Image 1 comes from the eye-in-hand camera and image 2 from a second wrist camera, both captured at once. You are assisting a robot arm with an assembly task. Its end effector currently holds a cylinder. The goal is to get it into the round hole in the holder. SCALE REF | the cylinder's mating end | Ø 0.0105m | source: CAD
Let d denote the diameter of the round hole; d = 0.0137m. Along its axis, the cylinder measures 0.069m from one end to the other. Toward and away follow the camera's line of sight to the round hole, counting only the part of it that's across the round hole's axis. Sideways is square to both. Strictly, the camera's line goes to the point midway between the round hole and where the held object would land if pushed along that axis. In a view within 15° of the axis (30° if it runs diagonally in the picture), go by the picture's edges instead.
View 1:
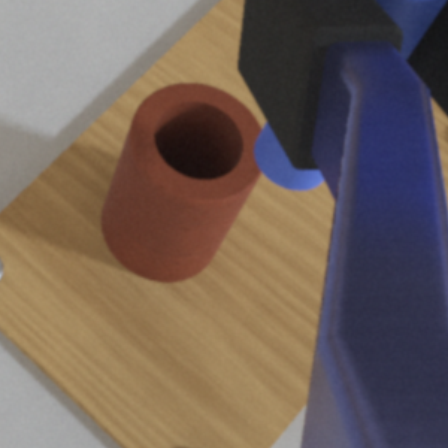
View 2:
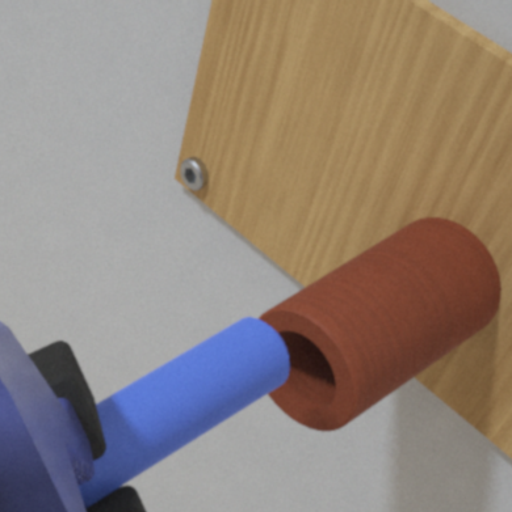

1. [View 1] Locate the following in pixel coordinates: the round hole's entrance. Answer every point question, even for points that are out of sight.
[198, 139]
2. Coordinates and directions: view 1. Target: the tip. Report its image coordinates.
[289, 160]
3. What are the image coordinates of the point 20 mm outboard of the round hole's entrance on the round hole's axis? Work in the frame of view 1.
[227, 75]
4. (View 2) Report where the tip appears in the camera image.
[266, 349]
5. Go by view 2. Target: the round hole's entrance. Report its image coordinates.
[300, 371]
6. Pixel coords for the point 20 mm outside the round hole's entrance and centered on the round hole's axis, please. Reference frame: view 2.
[204, 434]
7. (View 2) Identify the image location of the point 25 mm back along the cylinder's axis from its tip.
[125, 434]
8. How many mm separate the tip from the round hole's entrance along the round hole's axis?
11.7 mm
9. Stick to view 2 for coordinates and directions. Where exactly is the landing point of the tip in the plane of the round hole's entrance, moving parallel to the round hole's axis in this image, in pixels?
[324, 312]
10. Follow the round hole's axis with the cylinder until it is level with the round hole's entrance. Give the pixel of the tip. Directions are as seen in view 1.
[268, 194]
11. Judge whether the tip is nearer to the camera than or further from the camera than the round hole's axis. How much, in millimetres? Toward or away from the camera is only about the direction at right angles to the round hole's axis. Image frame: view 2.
Nearer, 11.9 mm
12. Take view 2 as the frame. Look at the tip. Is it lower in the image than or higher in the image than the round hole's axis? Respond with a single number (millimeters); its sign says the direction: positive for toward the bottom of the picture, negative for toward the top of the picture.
-5.4
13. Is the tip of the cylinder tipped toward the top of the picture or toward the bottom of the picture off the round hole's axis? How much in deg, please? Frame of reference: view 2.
Down, 1 deg
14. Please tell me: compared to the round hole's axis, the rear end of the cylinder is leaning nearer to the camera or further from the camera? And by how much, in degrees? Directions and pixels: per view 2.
Further, 1 deg
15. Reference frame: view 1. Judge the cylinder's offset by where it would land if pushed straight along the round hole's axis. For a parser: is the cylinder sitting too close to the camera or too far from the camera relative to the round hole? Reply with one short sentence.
It is too close to the camera.
